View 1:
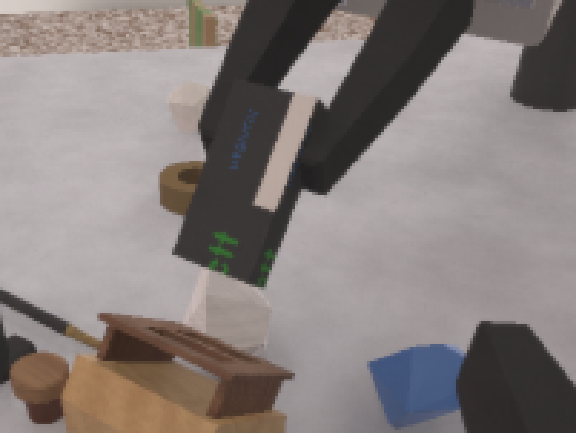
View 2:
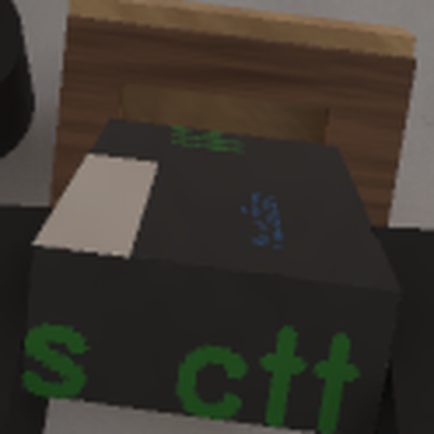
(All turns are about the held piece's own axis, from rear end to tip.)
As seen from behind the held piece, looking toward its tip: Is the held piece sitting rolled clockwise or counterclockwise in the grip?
clockwise
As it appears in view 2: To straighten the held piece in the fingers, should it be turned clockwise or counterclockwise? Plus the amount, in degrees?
counterclockwise, 4 deg
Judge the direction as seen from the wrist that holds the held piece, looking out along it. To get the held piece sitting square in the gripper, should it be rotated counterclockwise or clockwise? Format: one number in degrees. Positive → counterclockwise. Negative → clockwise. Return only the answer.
4
